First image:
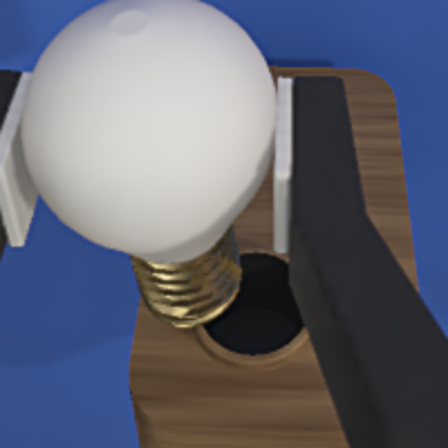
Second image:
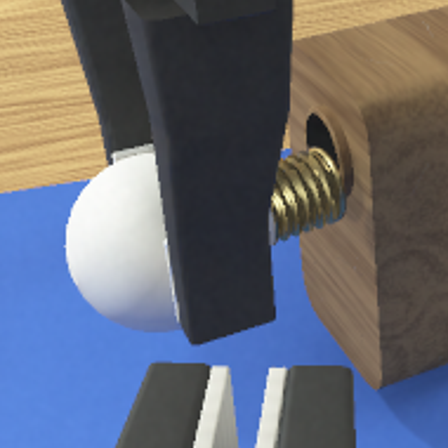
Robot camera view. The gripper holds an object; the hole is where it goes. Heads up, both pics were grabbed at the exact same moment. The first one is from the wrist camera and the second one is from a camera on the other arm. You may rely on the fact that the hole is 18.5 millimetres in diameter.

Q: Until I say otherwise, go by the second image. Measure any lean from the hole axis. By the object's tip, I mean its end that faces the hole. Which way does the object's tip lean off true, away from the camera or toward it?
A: Away
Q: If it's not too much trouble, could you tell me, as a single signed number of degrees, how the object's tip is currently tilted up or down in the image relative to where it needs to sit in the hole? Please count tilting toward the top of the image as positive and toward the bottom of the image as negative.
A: +3°
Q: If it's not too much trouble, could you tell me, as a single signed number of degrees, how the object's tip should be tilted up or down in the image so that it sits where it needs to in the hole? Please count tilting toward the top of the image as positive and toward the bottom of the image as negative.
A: -3°
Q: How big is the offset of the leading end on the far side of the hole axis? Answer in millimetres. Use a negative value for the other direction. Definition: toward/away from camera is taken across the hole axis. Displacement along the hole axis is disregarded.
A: -8.2
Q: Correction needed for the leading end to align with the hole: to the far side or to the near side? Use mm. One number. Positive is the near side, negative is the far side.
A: -8.2
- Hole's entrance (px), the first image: [254, 301]
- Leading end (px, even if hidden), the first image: [191, 281]
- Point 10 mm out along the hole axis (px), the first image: [253, 264]
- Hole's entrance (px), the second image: [322, 154]
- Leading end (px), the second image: [328, 183]
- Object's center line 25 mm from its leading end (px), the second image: [220, 221]
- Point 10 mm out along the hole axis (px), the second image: [280, 166]
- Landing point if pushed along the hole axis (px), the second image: [342, 179]
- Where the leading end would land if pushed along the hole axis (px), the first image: [192, 293]
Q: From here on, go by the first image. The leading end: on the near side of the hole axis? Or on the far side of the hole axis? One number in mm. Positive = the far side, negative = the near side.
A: 2.4
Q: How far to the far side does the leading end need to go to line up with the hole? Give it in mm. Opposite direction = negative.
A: -2.4
